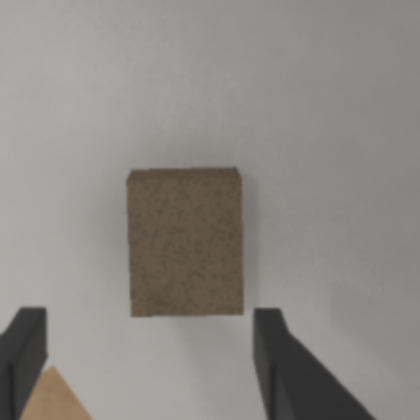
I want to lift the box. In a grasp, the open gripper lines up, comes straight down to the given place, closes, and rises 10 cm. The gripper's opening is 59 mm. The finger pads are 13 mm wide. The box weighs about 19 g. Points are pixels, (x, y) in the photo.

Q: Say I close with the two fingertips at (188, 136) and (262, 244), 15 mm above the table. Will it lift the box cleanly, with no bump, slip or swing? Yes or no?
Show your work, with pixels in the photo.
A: Way in: clear.
The fingers overlap it by 10 mm from their tips.
They meet a corner or a slope.
That's too steep for friction to hold.
Answer: No
